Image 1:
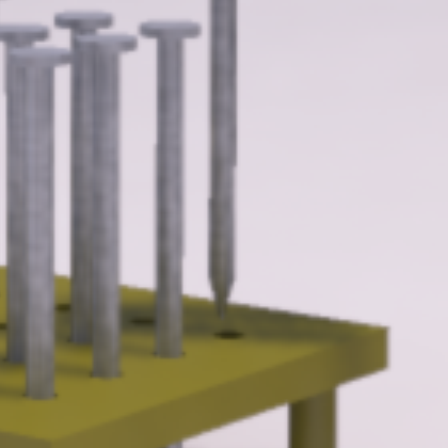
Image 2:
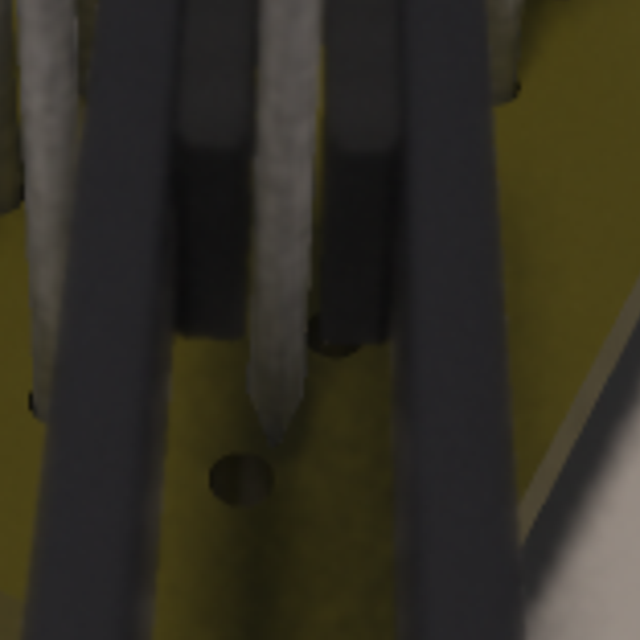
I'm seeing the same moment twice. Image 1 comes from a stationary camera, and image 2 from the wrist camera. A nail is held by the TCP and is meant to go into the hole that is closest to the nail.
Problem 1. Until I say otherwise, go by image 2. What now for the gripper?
Move the nail 1.5 mm left and 1.0 mm closer to the camera. Then guide it straight in.
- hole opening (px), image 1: [229, 335]
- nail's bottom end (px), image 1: [221, 318]
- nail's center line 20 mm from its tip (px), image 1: [222, 120]
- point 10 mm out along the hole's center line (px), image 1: [229, 236]
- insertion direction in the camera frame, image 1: [0.00, 0.98, 0.18]
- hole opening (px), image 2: [241, 479]
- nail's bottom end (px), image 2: [274, 445]
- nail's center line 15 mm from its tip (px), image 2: [282, 227]
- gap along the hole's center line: 1.3 mm
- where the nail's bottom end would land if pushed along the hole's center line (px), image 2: [273, 463]
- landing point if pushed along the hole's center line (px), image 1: [221, 331]

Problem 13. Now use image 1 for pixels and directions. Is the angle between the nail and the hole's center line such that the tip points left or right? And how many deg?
0 degrees

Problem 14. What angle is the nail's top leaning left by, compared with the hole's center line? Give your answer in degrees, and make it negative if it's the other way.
0
